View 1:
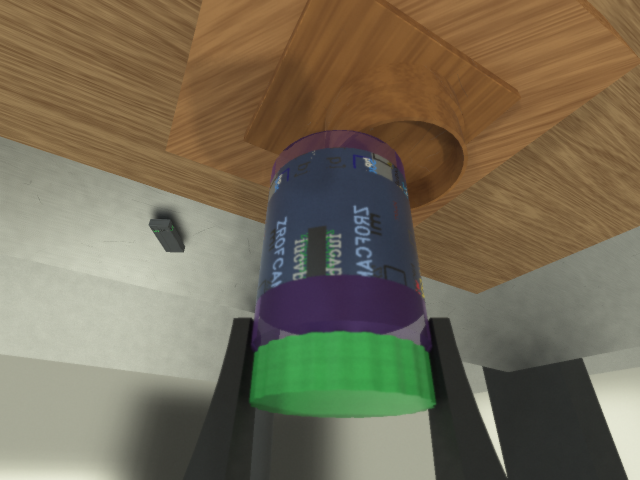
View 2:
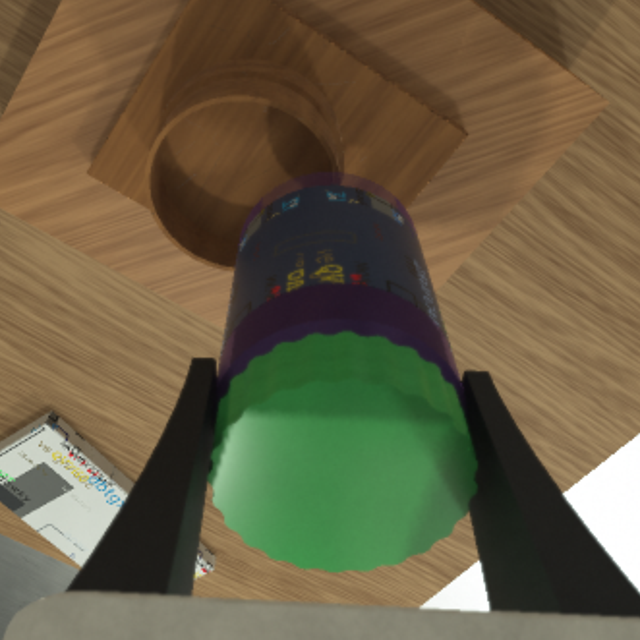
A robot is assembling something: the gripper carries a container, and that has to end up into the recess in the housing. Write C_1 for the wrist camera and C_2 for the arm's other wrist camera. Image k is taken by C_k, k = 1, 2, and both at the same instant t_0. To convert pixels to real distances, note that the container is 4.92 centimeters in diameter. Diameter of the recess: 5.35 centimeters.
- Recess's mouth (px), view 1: x=396, y=173
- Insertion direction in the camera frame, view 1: [0.01, -0.84, 0.54]
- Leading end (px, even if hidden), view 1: x=337, y=178
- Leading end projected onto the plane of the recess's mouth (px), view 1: x=336, y=154
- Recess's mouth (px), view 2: x=242, y=189
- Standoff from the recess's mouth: 12.7 mm
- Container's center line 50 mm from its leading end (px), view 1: x=339, y=302
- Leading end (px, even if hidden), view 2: x=328, y=249
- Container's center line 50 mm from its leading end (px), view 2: x=335, y=372
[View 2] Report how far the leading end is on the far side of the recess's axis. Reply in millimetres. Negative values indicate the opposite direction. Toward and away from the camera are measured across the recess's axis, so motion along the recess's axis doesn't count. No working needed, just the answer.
10.8
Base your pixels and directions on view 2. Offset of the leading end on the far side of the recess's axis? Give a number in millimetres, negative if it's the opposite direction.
10.8
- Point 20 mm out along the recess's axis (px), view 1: x=401, y=211
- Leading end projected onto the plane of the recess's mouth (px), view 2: x=326, y=226
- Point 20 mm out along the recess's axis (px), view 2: x=236, y=223
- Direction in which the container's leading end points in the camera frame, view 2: [0.02, -0.42, 0.91]
